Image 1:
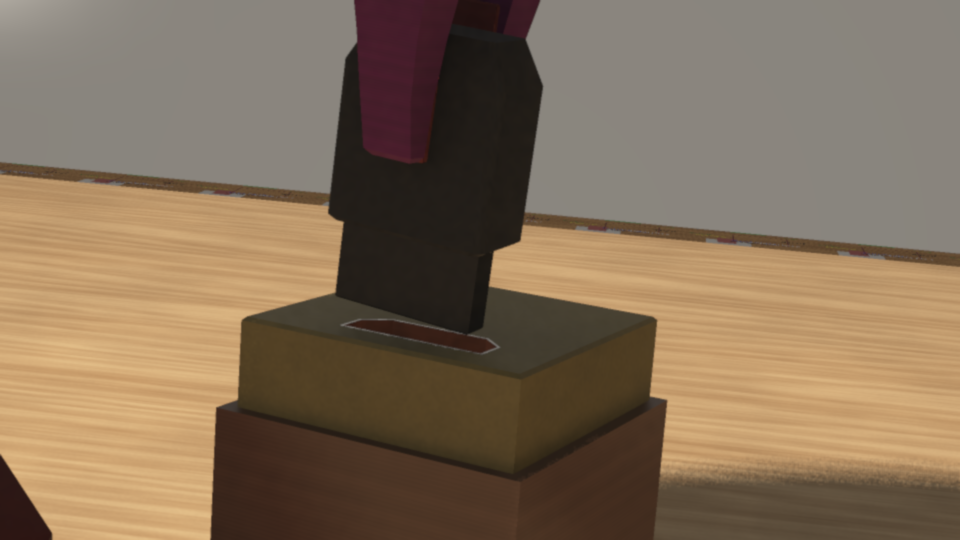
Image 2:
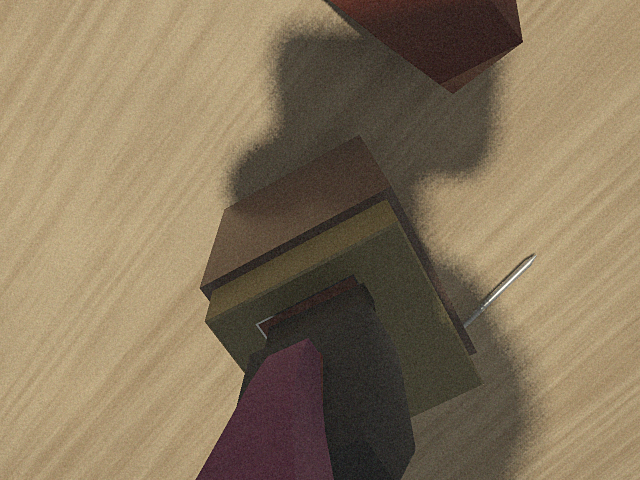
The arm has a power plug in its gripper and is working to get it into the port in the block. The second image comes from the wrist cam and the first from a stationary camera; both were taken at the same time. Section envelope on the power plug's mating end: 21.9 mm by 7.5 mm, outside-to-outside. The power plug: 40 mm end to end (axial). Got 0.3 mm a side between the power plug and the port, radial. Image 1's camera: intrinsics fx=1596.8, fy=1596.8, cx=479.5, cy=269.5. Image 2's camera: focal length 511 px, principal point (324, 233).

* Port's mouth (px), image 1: (425, 334)
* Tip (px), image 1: (413, 310)
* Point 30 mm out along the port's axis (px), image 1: (439, 124)
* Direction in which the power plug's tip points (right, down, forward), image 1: [-0.13, 0.96, 0.26]
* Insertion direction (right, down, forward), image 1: [-0.07, 0.98, 0.20]
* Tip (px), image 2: (324, 318)
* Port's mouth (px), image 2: (313, 314)
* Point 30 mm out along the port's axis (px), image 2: (323, 417)
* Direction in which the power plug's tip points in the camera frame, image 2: [0.02, -0.40, 0.92]
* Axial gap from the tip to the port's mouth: 3.1 mm
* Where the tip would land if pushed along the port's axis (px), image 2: (323, 310)
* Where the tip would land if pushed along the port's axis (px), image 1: (411, 331)

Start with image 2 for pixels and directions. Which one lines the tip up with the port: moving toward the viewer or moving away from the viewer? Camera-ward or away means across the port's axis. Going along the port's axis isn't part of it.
Away

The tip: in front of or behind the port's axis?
In front

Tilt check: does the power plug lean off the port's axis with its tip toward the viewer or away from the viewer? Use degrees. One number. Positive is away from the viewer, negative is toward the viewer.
0
